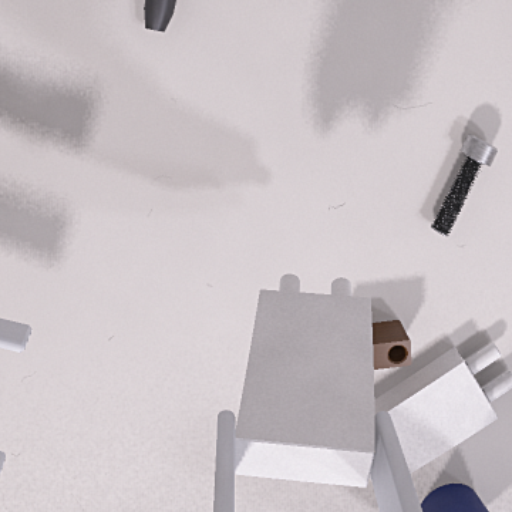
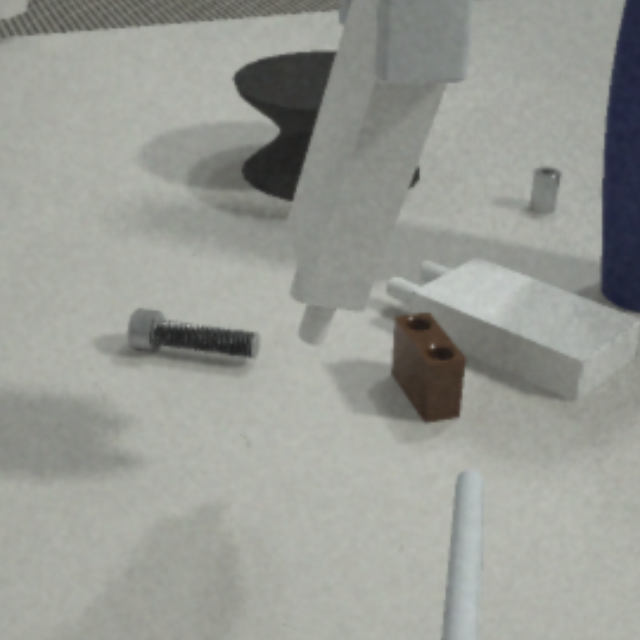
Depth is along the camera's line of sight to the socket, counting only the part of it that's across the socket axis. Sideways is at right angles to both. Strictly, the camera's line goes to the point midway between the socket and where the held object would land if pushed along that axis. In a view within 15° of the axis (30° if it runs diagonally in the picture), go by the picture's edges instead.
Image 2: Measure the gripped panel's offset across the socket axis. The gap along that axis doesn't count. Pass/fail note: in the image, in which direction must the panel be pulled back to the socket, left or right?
Right
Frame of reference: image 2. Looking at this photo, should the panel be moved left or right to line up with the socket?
It should be moved right.
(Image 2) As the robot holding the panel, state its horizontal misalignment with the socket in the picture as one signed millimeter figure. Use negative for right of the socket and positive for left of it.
+30.9 mm
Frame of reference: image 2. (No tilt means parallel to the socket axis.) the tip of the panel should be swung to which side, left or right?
right
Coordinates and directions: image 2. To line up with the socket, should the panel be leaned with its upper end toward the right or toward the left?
Its upper end should be leaned toward the left.
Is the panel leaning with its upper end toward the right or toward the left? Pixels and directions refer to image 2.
Its upper end is leaning toward the right.
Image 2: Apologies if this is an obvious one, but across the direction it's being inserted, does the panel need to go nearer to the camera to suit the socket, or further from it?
further
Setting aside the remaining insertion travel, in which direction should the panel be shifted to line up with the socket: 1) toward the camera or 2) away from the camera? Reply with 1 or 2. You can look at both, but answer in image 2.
2
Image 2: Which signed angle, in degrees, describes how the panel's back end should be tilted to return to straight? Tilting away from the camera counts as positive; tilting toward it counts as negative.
+4.6°
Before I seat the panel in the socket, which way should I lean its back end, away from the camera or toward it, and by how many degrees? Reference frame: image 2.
Away from the camera, by 4.6 degrees.
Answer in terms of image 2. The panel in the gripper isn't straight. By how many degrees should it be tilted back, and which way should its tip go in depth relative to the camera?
4.6°, tip toward the camera
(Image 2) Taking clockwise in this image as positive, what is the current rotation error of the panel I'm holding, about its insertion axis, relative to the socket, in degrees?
+8.4°
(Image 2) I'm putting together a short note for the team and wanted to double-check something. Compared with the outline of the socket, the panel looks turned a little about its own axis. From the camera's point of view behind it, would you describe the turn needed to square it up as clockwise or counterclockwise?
Counterclockwise
